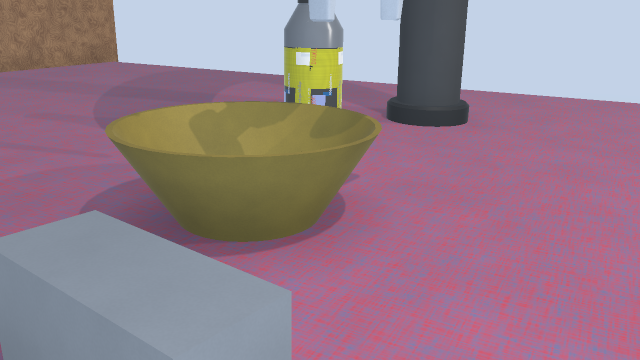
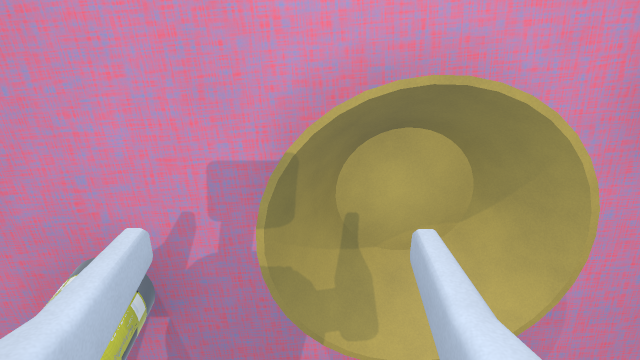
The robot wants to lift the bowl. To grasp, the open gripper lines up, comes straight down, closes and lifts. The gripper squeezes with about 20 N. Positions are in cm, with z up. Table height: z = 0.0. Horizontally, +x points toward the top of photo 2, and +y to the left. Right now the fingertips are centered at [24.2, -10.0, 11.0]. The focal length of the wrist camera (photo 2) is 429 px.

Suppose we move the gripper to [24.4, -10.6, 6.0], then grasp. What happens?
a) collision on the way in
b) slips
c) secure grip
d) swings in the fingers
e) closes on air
e
